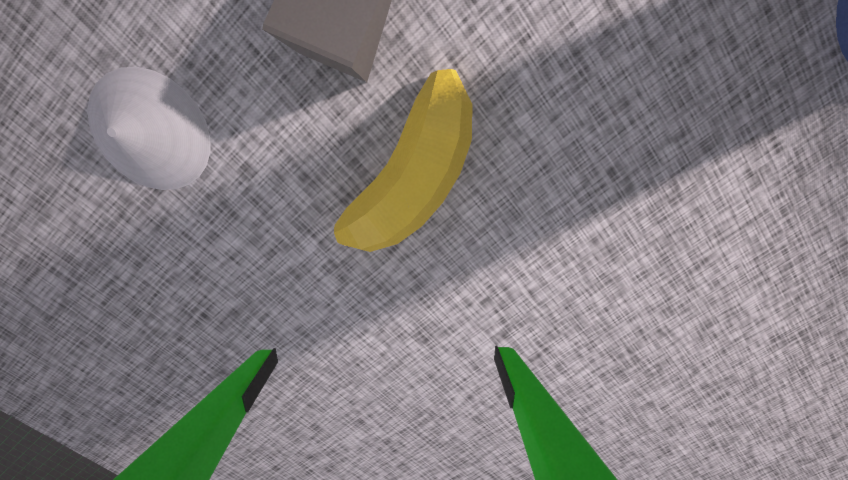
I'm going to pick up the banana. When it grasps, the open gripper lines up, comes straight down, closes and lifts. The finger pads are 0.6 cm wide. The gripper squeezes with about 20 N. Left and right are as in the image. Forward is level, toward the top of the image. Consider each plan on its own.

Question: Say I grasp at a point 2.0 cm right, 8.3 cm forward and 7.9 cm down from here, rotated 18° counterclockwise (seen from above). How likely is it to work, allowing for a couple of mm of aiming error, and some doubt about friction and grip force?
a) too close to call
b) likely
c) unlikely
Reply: c

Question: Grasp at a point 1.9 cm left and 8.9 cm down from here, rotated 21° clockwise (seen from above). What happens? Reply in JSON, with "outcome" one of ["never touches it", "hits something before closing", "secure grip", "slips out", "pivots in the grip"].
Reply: {"outcome": "slips out"}

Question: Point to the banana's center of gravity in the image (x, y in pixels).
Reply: [409, 178]

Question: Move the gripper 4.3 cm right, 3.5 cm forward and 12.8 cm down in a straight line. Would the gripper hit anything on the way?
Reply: Yes.
